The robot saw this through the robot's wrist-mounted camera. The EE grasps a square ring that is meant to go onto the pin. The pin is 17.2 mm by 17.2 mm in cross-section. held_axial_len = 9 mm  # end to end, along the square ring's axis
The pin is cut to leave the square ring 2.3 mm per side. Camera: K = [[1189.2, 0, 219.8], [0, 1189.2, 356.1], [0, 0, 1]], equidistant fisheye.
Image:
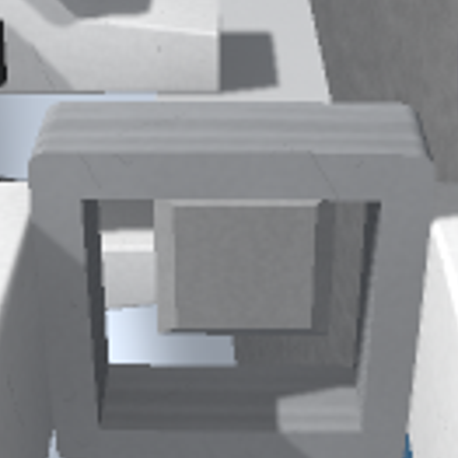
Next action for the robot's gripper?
Swing the square ring's rear end 3° to the near side, pivoting on its leading end. Move the square ring 0.0070 m to the far side. Then guide it straight on.
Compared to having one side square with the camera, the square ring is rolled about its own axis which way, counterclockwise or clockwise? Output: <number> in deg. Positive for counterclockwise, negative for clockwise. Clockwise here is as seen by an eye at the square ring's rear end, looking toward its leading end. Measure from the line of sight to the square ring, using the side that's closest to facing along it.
+1
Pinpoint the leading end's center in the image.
(231, 260)
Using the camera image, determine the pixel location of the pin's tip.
(244, 268)
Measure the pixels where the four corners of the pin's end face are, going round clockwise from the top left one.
(173, 206), (316, 206), (310, 328), (176, 328)
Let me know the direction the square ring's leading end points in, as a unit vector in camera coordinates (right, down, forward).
[0.02, -0.59, 0.81]
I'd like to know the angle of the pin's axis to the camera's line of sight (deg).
29°
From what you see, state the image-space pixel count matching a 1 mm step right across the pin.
10.5
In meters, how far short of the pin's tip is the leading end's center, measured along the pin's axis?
0.0113 m
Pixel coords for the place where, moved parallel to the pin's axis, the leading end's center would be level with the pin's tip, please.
(232, 202)
